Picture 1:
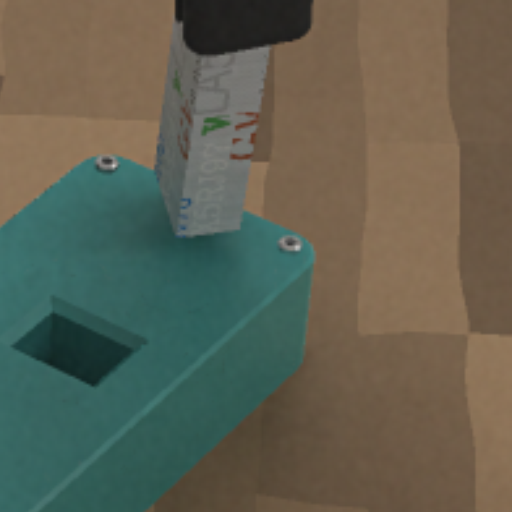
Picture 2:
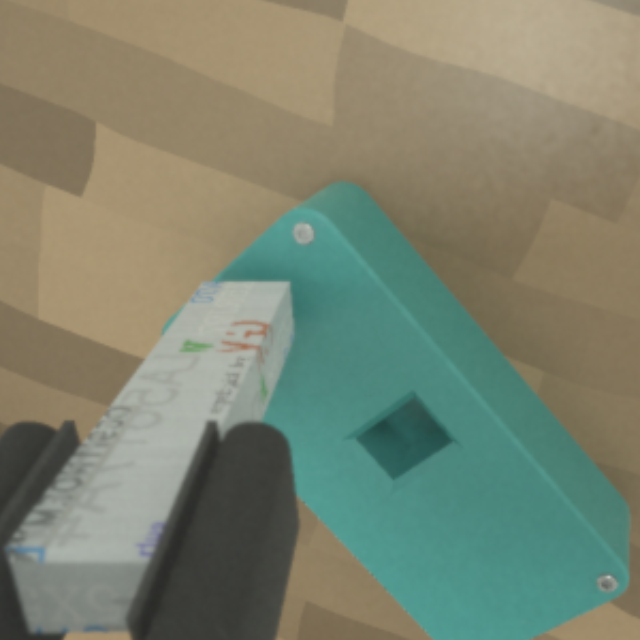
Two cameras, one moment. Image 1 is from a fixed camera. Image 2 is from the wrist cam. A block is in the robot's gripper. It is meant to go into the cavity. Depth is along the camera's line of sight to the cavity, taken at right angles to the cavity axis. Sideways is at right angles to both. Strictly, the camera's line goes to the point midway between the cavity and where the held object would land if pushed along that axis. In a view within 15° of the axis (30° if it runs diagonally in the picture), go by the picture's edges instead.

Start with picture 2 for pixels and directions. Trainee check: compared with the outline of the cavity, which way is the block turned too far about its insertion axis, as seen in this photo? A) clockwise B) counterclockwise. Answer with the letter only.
A

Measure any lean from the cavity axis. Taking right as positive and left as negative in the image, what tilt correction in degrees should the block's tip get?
11°

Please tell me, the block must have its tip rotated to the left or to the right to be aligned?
To the right.

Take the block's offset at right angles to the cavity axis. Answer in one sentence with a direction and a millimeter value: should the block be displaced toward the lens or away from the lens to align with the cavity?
It should be displaced 7.0 mm away from the lens.
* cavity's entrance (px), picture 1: (72, 340)
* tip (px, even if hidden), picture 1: (196, 202)
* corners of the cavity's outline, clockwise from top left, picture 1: (10, 338), (52, 303), (134, 341), (93, 378)
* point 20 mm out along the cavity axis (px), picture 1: (77, 252)
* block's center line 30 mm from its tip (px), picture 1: (212, 93)
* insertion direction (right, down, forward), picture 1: [-0.01, 0.75, 0.66]
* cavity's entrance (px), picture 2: (401, 444)
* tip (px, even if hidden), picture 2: (250, 307)
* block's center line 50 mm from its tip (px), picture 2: (179, 436)
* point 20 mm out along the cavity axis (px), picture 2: (375, 495)
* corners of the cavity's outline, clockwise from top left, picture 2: (352, 442), (412, 401), (451, 446), (391, 485)
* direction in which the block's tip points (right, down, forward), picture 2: [0.00, -0.43, 0.90]
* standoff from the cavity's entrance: 4.4 mm
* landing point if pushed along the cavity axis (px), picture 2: (259, 300)
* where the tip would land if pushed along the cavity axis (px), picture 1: (194, 221)

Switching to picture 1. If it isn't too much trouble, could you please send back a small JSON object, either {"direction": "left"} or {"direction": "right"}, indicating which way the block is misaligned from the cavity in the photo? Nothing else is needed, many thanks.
{"direction": "right"}

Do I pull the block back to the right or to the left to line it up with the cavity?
left
